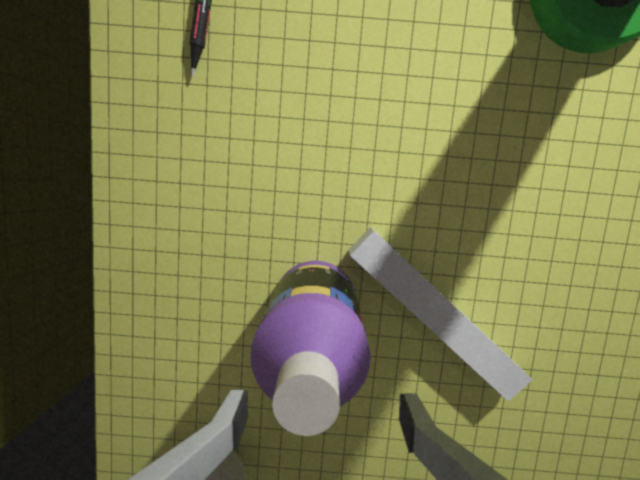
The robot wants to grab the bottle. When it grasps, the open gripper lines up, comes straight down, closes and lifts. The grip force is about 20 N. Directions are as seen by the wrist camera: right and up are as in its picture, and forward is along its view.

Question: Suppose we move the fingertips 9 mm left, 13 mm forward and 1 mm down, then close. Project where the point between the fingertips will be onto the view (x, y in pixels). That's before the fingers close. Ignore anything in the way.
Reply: (302, 394)

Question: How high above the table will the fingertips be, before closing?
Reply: 131 mm

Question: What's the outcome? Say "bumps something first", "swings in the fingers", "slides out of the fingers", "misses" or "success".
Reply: success

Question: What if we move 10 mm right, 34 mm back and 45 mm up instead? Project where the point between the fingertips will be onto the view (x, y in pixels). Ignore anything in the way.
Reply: (356, 309)

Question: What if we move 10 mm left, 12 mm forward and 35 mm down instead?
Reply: (301, 473)

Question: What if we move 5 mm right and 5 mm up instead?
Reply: (334, 392)

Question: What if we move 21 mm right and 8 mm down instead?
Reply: (375, 425)
